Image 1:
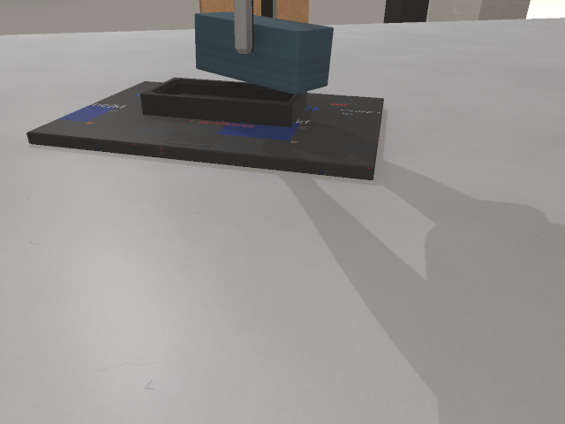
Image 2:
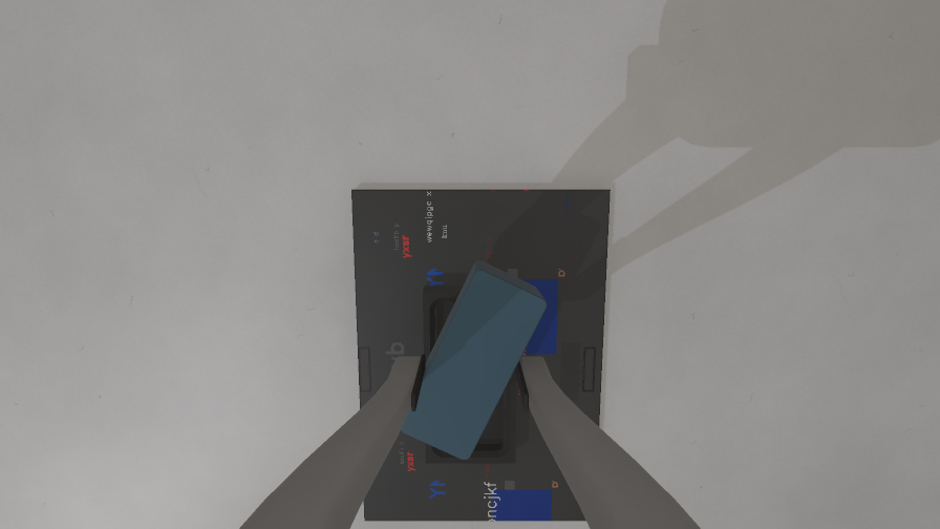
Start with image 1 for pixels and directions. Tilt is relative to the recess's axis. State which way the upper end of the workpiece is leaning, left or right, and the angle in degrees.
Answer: Right, 3 degrees
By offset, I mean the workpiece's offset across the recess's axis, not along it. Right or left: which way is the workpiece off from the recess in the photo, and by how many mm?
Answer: Right, 13.6 mm
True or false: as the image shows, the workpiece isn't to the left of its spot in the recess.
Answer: True
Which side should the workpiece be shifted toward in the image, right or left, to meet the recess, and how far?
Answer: Left, 13.6 mm
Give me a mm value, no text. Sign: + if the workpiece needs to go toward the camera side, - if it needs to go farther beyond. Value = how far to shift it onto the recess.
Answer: -5.0
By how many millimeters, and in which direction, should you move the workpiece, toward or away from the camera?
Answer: 5.0 mm away from the camera
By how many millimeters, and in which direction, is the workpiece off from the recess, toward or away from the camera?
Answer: 5.0 mm toward the camera
